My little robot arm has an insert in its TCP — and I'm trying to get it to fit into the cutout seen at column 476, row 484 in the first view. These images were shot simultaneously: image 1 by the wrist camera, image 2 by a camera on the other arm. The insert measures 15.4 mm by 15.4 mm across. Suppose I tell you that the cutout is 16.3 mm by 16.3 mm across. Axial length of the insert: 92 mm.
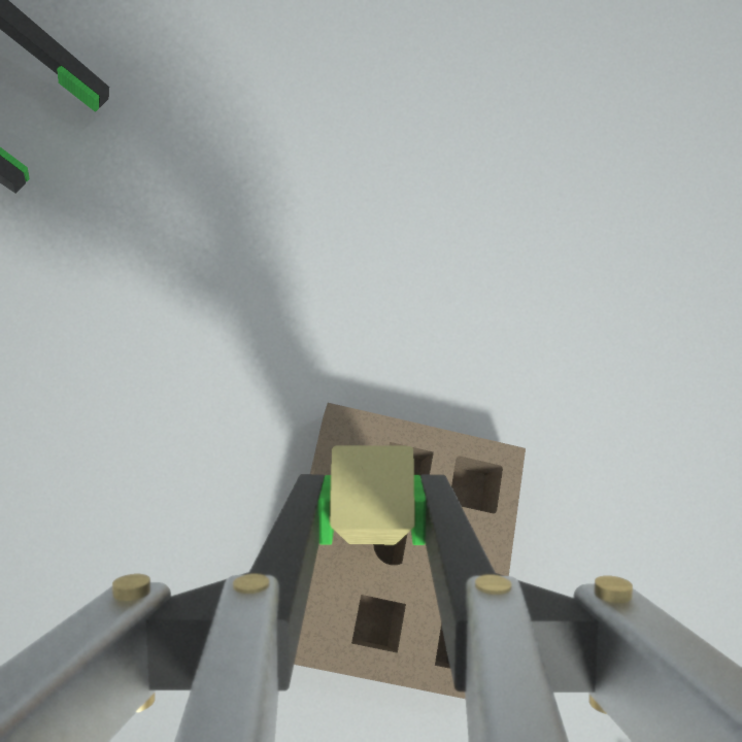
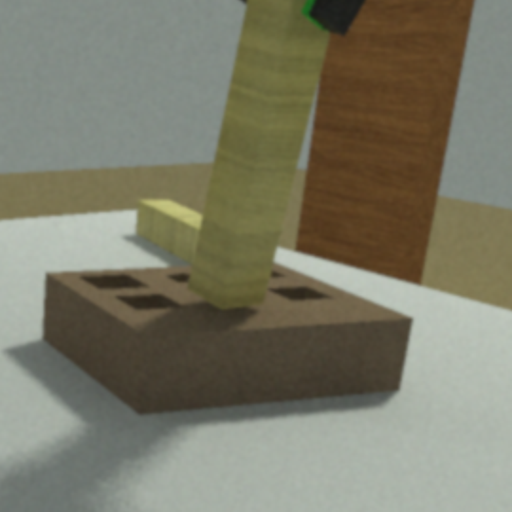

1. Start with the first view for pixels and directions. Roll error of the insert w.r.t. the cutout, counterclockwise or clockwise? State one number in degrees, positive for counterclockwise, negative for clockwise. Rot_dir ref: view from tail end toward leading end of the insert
11
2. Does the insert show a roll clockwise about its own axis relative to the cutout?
No
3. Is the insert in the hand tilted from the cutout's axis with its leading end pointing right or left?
Right
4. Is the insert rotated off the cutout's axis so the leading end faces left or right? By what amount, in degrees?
Right, 8°
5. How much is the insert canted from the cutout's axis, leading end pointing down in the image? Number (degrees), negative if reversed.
0
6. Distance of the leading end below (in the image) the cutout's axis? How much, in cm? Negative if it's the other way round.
1.17
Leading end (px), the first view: (372,519)
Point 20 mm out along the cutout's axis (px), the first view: (495,476)
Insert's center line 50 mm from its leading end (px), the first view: (372,505)
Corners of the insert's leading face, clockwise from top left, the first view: (348,494), (396,494), (397,544), (347,544)
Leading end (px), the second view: (225,296)
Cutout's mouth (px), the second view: (113,281)
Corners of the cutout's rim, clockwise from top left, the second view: (77,276), (127,274), (151,287), (99,289)
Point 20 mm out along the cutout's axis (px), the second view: (119,213)
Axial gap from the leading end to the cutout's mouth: 0.29 cm
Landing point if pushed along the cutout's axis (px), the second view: (223,306)
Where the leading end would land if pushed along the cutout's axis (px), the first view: (371,519)
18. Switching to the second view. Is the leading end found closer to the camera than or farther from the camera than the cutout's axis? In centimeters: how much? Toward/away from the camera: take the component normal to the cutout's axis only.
Closer, 1.94 cm
